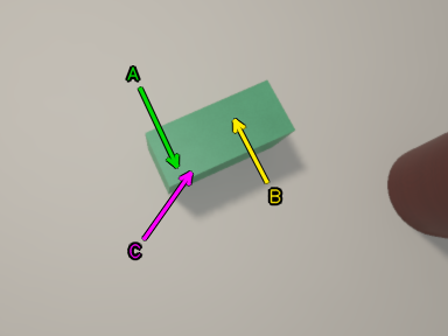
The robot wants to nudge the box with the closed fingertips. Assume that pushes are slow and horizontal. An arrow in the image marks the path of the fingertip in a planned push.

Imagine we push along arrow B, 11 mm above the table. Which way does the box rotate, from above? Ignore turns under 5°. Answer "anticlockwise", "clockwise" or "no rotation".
anticlockwise
